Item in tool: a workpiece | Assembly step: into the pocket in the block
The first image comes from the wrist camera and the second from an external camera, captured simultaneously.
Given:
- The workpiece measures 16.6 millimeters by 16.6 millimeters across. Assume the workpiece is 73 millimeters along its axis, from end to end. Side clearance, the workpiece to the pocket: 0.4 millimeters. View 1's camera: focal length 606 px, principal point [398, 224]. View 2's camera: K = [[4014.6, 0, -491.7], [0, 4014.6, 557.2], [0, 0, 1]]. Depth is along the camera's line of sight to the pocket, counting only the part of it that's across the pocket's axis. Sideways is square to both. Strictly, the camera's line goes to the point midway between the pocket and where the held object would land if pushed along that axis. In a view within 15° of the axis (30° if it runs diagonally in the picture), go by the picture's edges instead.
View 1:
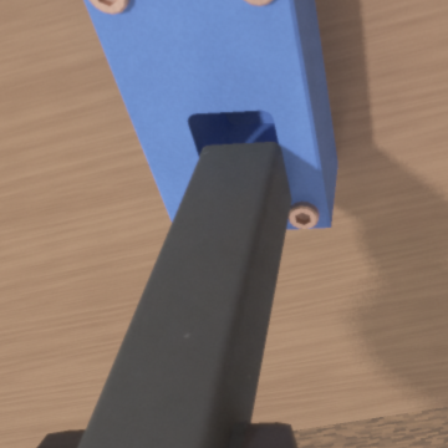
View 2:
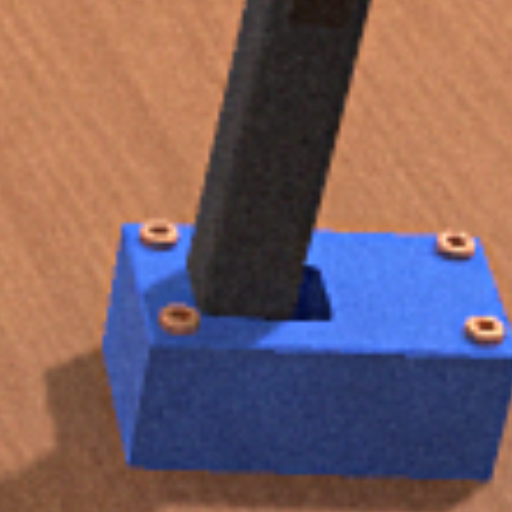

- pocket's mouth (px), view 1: [237, 148]
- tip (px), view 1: [248, 175]
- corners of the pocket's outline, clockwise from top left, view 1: [184, 114], [271, 109], [286, 179], [207, 183]
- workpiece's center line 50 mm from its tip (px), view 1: [193, 365]
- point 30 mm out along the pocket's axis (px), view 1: [205, 247]
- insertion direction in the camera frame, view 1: [-0.01, -0.66, 0.75]
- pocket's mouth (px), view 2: [276, 291]
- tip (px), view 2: [238, 290]
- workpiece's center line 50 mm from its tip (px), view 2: [298, 38]
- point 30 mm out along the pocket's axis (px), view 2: [306, 142]
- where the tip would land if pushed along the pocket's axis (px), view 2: [237, 293]
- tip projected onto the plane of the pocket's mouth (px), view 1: [249, 174]

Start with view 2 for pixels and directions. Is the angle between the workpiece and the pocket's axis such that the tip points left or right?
left

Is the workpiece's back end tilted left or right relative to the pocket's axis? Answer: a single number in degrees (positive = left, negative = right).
-2

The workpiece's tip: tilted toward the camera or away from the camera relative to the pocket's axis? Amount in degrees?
0°

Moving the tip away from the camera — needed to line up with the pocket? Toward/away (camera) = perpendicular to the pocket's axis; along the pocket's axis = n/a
yes

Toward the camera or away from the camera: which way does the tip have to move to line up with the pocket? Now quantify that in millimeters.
away, 2.6 mm
